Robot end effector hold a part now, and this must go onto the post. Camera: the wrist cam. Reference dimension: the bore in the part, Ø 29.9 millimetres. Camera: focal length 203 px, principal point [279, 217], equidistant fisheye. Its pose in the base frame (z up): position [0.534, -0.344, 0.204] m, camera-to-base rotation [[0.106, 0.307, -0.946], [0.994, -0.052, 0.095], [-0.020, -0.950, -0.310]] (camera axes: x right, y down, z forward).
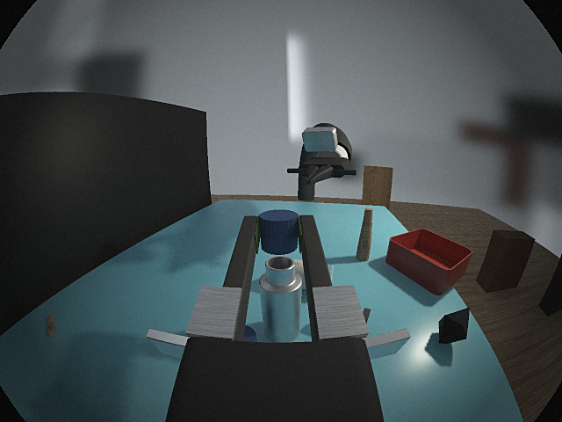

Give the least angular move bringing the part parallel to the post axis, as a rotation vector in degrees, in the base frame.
[0, 0, 0]

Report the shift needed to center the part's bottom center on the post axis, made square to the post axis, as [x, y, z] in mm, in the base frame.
[0.0, 0.3, 0.0]

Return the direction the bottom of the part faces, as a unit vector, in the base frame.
[0.00, 0.00, -1.00]

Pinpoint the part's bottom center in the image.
[279, 246]

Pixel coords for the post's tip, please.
[280, 262]

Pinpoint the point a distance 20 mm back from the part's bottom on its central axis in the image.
[278, 226]

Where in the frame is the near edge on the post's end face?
[280, 270]

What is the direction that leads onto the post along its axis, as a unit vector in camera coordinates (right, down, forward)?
[0.02, 0.95, 0.31]

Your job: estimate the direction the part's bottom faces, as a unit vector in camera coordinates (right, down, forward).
[0.02, 0.95, 0.31]

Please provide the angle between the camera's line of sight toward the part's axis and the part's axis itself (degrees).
64

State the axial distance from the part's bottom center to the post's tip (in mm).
18

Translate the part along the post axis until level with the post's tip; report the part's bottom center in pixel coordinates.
[279, 262]

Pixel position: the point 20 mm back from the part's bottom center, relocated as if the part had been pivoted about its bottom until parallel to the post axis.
[278, 226]
